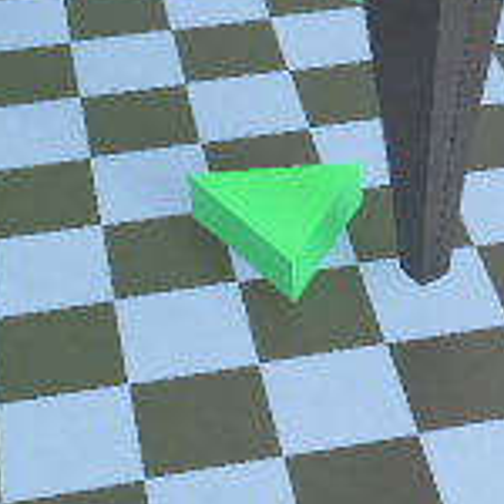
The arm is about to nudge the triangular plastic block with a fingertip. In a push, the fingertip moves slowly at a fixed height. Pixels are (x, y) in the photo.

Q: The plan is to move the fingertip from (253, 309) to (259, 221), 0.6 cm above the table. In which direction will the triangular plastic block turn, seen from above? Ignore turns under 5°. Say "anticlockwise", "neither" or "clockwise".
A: neither
